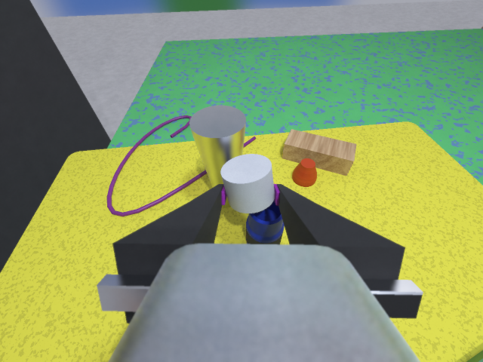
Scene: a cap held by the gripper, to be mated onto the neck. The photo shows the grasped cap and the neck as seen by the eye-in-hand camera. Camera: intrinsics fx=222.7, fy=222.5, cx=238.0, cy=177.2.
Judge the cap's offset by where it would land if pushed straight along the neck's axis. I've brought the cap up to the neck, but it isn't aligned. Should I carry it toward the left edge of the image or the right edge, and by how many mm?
The right edge, 12 mm
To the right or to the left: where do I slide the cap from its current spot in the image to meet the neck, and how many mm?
To the right, 12 mm
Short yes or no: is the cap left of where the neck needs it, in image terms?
Yes
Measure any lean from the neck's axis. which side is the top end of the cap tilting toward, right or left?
left
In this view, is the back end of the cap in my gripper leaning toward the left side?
Yes
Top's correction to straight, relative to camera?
11° toward the camera.
